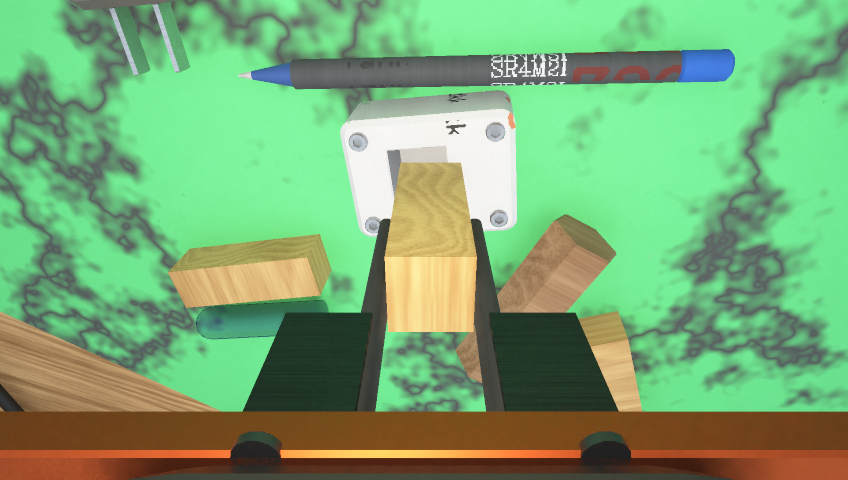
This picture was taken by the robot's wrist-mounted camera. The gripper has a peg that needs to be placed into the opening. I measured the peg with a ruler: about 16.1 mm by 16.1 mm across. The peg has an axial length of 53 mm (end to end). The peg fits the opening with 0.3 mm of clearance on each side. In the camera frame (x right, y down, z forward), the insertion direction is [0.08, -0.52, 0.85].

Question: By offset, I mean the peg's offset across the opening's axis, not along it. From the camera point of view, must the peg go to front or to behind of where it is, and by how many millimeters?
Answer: To behind, 1.2 mm

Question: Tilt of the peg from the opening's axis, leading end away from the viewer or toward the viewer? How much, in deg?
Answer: away, 5°

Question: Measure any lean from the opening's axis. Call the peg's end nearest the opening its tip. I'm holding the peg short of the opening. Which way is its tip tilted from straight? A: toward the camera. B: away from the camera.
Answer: B

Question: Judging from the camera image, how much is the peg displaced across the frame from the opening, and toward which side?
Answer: 4.1 mm toward the right

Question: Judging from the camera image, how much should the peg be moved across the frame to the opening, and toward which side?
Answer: 4.1 mm toward the left

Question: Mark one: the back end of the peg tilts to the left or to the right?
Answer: right

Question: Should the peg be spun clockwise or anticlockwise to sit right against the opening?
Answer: anticlockwise

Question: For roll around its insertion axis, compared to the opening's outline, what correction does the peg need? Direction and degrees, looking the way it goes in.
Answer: Counterclockwise 6°
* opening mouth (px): (419, 176)
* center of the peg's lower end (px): (430, 190)
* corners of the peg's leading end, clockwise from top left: (400, 162), (460, 162), (459, 217), (402, 217)
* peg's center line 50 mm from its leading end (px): (430, 287)
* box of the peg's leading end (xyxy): [400, 162, 460, 217]
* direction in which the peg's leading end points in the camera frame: [0.00, -0.46, 0.89]
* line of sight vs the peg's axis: 21°
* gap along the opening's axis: 9.9 mm
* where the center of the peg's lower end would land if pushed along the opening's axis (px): (433, 176)
